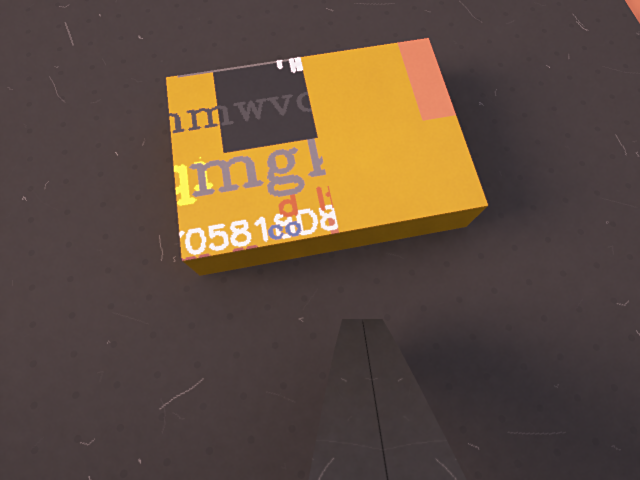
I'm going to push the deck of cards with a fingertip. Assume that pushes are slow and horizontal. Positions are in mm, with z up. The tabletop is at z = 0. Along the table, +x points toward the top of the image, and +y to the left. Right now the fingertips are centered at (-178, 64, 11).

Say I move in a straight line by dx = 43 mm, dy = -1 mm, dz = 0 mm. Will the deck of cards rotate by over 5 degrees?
Yes

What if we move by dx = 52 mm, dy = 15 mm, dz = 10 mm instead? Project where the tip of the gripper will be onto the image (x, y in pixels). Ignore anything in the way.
(304, 146)

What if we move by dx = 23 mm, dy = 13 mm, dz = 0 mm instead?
(312, 255)
